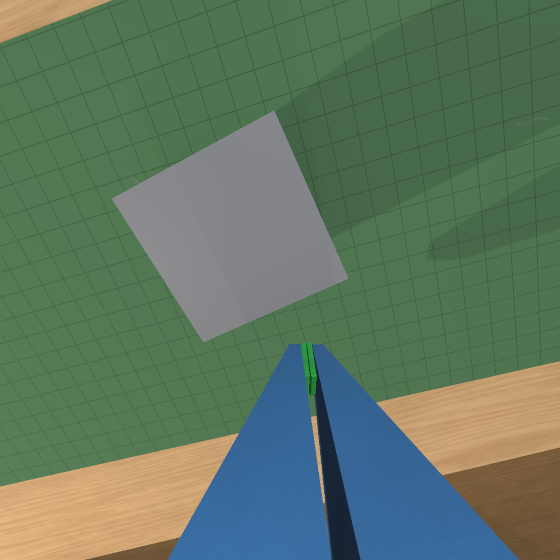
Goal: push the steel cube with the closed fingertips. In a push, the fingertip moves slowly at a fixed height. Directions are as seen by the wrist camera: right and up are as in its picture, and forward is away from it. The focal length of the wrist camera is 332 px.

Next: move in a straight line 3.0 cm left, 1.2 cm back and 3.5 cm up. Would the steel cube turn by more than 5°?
Yes.

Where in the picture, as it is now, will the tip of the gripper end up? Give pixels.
[221, 258]

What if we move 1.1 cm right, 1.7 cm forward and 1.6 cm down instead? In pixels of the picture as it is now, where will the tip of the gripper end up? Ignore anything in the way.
[327, 379]

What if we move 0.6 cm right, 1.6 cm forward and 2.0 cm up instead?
[316, 298]

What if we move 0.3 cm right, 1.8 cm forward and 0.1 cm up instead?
[308, 341]

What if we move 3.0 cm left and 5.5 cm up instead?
[229, 208]
